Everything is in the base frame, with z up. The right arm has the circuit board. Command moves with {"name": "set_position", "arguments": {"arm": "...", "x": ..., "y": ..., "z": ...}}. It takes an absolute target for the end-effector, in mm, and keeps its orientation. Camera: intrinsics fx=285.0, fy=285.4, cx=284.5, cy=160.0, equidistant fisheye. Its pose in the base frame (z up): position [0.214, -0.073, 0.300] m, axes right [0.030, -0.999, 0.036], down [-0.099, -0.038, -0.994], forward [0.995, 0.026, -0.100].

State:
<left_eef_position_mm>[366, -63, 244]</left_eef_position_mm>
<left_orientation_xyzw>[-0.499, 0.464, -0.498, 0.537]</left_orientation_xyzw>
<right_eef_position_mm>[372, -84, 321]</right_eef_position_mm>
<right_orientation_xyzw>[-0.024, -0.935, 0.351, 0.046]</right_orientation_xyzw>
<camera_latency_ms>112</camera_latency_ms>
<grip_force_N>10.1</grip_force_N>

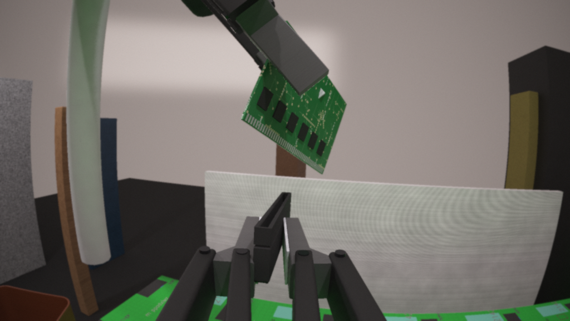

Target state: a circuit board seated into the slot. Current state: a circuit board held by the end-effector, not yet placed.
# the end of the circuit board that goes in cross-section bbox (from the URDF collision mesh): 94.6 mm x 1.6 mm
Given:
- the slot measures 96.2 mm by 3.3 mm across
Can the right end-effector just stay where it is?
{"name": "set_position", "arguments": {"arm": "right", "x": 372, "y": -84, "z": 321}}
